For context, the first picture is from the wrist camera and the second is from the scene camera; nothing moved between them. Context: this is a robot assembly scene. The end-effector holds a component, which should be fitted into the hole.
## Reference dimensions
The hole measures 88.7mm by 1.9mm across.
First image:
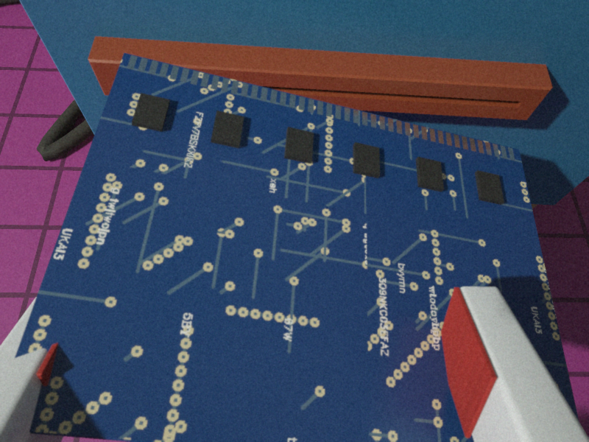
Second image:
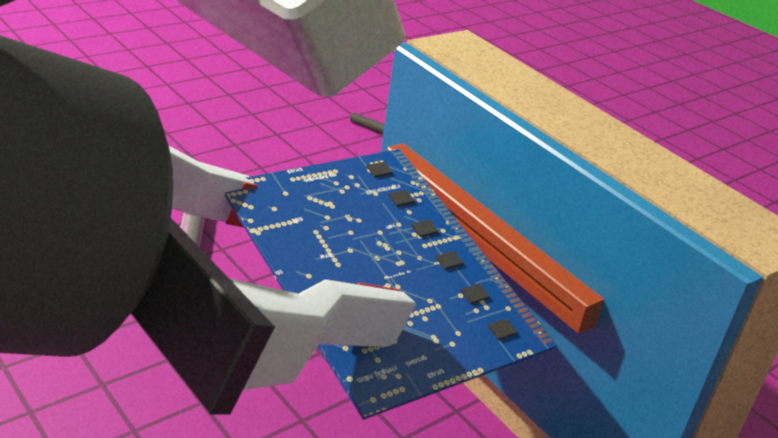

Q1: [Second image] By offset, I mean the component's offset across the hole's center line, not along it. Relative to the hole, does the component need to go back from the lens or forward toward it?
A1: Back from the lens, 2.8 mm.
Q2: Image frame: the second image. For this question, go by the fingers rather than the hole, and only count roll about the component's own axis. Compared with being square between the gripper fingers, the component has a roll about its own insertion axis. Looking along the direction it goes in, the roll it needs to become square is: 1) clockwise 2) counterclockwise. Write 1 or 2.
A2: 2
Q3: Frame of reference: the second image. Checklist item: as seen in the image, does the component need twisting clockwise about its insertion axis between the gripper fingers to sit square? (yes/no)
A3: No
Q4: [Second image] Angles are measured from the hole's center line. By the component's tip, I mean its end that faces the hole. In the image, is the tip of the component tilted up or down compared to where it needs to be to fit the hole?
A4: down
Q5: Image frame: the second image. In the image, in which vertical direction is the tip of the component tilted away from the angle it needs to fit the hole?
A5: Down
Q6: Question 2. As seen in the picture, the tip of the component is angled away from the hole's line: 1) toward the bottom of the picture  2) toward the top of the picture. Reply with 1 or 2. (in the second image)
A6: 1
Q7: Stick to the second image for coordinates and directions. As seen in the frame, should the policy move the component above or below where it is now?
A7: Above
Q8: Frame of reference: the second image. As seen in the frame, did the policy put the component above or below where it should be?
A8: Below
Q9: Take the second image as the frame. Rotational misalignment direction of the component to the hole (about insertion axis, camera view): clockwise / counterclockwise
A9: clockwise
